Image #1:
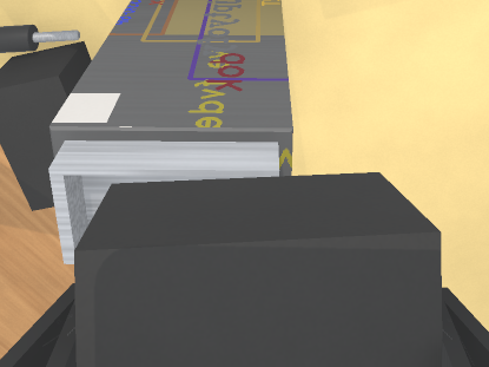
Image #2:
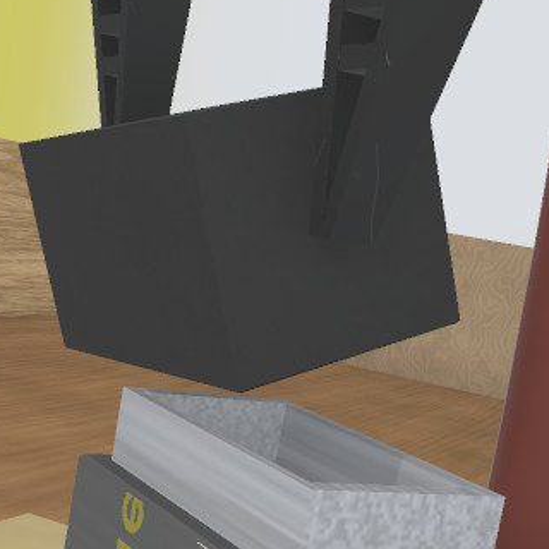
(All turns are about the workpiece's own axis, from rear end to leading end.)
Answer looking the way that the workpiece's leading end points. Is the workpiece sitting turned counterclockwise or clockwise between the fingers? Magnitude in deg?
counterclockwise, 1 degree
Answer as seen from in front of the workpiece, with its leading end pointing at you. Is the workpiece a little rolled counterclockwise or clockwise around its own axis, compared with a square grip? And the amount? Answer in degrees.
clockwise, 1 degree
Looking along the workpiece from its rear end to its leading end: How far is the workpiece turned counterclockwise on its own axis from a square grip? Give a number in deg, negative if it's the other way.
1
